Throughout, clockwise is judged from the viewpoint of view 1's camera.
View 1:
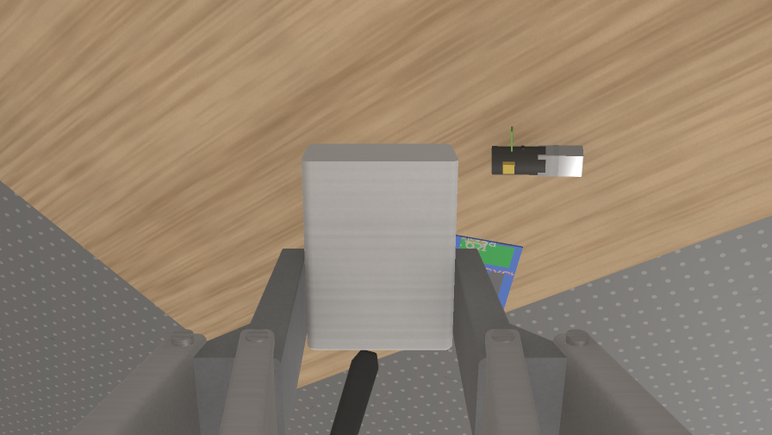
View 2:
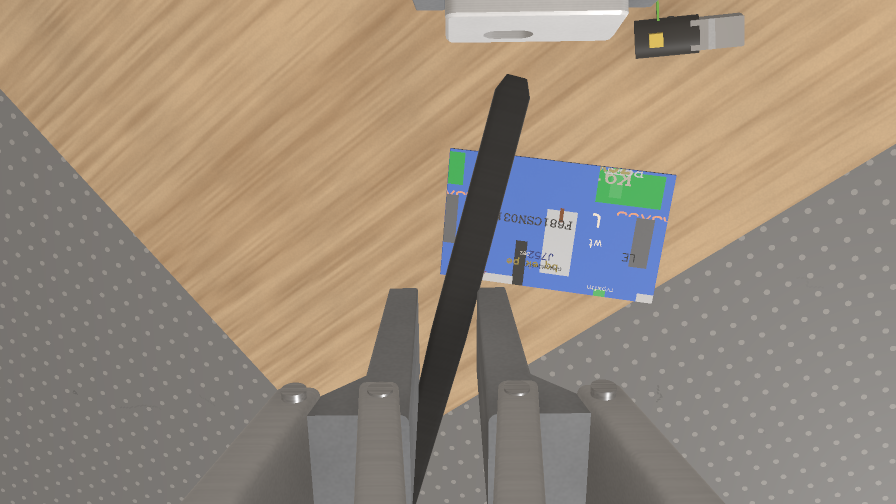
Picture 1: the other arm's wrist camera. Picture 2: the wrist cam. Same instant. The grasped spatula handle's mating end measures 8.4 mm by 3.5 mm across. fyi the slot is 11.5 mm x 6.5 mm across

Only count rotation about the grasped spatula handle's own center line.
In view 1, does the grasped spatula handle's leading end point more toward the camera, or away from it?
toward
